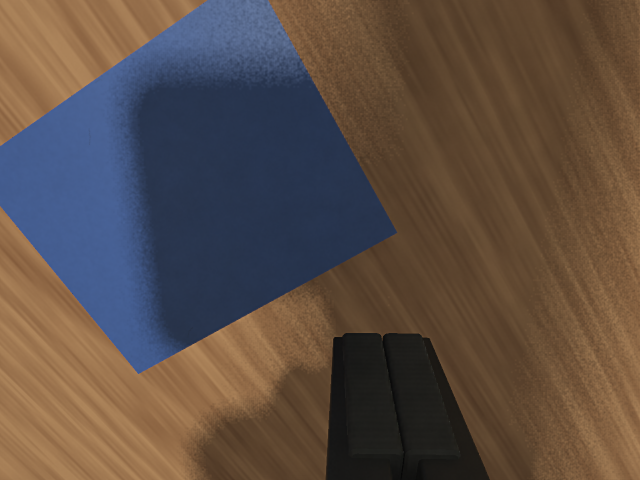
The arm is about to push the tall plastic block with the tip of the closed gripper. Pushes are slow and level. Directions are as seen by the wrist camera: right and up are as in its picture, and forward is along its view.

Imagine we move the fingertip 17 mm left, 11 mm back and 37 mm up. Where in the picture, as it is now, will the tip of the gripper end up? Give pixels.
[301, 192]

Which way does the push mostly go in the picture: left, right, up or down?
up

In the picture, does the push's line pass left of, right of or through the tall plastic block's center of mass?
Right of it

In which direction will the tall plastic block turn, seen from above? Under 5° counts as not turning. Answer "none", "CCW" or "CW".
CCW

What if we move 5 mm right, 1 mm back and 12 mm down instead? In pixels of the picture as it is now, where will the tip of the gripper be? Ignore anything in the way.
[402, 416]

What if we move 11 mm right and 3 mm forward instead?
[424, 356]

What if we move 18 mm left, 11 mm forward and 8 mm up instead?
[302, 317]

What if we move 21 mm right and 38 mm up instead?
[472, 192]

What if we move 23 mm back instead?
[400, 401]

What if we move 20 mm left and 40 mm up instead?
[292, 182]
